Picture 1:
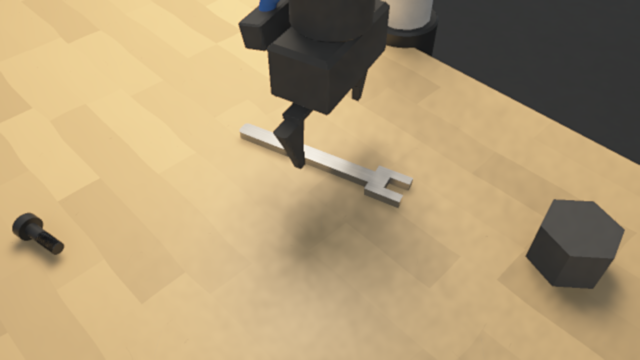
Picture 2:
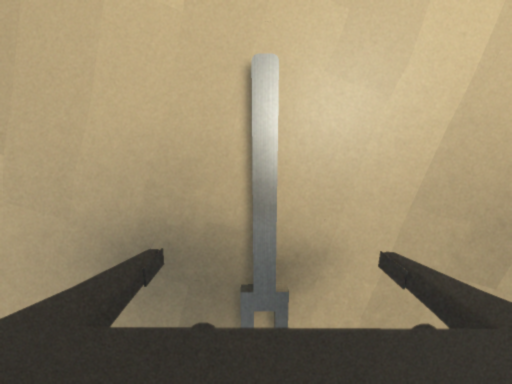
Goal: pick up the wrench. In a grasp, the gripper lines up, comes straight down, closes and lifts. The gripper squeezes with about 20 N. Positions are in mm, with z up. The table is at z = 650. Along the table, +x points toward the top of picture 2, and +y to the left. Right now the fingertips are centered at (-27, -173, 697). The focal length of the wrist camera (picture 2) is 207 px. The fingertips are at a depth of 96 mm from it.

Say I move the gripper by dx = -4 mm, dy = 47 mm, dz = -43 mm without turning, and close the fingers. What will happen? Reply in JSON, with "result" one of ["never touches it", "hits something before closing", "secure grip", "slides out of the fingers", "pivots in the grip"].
{"result": "hits something before closing"}

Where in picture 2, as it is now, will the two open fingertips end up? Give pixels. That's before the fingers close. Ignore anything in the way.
(121, 230) and (271, 232)
